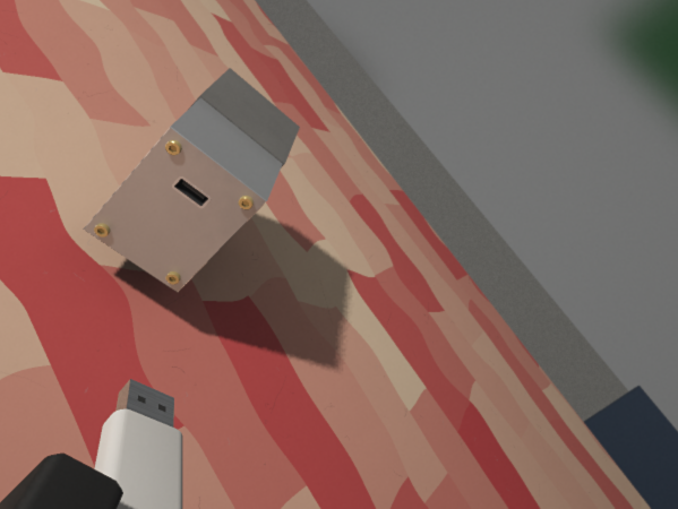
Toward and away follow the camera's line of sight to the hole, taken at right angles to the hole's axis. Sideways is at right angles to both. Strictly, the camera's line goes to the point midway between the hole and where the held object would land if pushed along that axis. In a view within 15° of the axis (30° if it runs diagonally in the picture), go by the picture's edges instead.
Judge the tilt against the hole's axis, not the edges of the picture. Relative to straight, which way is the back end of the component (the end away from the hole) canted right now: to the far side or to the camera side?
Camera side
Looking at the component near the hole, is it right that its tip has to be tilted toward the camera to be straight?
Yes
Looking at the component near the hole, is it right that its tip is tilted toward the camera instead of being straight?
No
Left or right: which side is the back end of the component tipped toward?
Right
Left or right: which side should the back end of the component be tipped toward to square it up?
Left
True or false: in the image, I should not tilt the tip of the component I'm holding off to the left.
True
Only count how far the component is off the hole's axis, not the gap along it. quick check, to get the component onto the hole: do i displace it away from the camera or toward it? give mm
toward the camera, 2.7 mm
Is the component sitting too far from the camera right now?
Yes
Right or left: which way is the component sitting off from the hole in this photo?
right
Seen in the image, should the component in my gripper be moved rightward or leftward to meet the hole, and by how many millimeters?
Leftward, 18.6 mm
